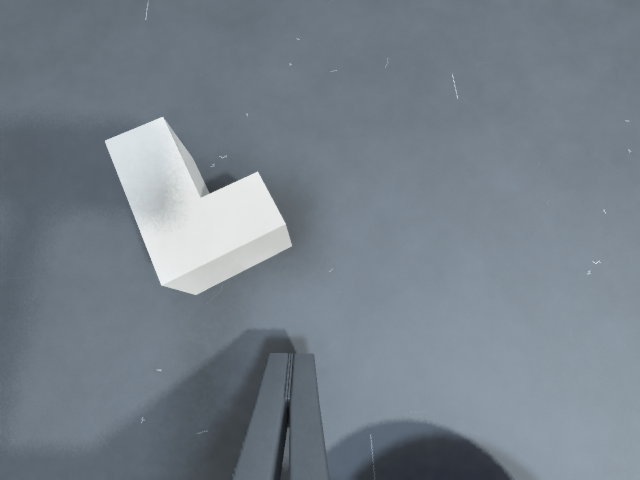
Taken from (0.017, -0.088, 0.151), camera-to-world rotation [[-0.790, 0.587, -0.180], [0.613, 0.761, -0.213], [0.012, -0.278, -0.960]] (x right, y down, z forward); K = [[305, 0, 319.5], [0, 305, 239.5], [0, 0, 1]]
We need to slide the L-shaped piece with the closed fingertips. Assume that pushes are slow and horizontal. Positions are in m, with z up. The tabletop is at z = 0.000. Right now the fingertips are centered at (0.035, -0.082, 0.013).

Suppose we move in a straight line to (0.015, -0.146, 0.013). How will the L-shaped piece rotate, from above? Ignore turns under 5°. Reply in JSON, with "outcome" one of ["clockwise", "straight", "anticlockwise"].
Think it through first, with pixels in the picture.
The push goes from (292, 368) to (245, 226).
In the picture, it goes mostly up.
The center of mass is at (198, 213). Projected to the push's height, it's at (202, 217).
The push's line passes right of the center of mass.
Pushing up, right of the center of mass, turns it counterclockwise.
Answer: {"outcome": "anticlockwise"}
